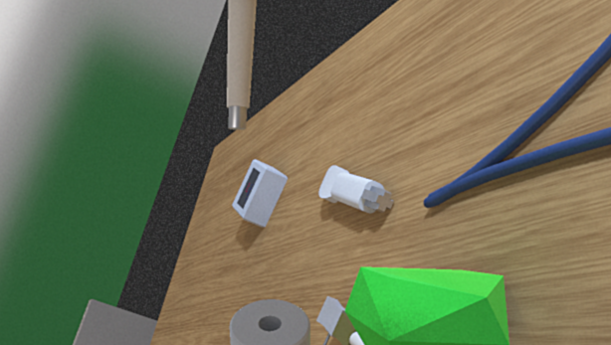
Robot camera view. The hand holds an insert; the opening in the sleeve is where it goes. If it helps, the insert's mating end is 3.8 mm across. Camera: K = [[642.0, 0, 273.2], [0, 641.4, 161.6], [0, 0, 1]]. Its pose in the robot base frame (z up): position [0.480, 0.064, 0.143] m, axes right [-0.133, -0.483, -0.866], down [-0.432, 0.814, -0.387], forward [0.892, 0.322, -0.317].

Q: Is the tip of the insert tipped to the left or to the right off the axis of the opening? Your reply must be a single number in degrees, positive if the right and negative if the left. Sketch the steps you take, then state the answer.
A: Tip at (237, 128)
20 mm back along its center line: (240, 35)
If it were straight, that would be at (232, 34)
The difference has a component of 8.2 px to the right
At about 4.91 px/mm, that's 8.2 / 4.91 = 1.7 mm
Its tail end leans asin(1.7 / 20) = 5° that way, so its tip points to the left
=> -5

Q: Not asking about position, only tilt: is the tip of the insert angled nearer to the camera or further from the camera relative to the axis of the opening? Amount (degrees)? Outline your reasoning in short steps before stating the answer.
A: If it were straight, the insert would be seen about 67° from end-on
It's seen about 97° from end-on
Its tail end leans 97 - 67 = 30° further from the camera, so its tip points nearer to the camera
=> Nearer, 30°

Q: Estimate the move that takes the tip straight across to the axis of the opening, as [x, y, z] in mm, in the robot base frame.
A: [-32.4, -1.1, -1.8]

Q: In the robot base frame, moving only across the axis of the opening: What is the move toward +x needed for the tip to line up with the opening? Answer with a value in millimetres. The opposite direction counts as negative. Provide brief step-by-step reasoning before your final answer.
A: Move to the right ≈ 4.7 mm, along [-0.08, -0.51, -0.86]
Move further from the camera ≈ -32.1 mm, along [1.00, -0.04, -0.07]
x: 4.7 × -0.08 + -32.1 × 1.0 = -32.5 mm
=> -32.5

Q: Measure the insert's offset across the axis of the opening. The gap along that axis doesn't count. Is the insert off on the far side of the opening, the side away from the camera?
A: Yes

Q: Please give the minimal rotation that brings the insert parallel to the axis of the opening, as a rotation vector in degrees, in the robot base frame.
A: [-7, -15, -25]

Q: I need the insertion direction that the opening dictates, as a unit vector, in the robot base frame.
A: [0.00, 0.86, -0.51]

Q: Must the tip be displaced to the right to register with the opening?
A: Yes

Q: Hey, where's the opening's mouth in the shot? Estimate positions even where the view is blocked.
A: (269, 323)

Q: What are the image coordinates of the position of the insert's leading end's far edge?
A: (236, 129)

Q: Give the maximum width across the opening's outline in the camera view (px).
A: 23 px

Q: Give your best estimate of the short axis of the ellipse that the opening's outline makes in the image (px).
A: 15 px

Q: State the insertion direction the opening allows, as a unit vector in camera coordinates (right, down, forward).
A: [0.02, 0.90, 0.44]

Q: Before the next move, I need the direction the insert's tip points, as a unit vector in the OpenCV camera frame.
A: [-0.04, 1.00, -0.07]

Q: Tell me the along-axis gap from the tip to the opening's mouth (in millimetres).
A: 25.2 mm

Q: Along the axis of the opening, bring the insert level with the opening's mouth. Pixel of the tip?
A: (242, 230)
